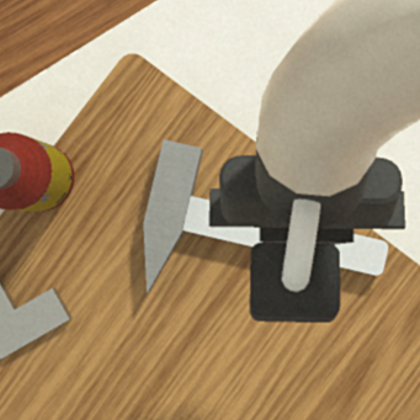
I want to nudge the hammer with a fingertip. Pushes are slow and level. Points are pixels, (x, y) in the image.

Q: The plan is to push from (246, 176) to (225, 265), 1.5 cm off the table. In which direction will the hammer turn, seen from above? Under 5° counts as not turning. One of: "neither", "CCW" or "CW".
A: CW
